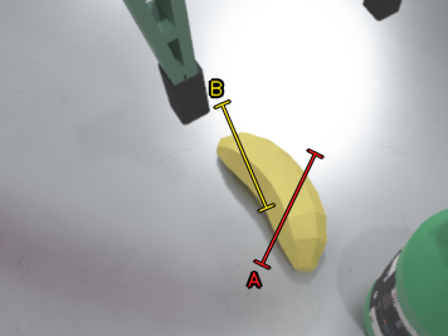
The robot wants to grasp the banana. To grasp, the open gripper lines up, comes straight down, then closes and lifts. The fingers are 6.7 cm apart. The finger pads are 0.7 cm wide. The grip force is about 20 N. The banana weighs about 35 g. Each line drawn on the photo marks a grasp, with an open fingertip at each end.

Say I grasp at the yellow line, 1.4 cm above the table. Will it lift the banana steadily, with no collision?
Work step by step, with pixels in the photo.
Open fingertips: [222, 104] and [266, 208]
Way in: a finger hits the banana at [276, 201].
Answer: No
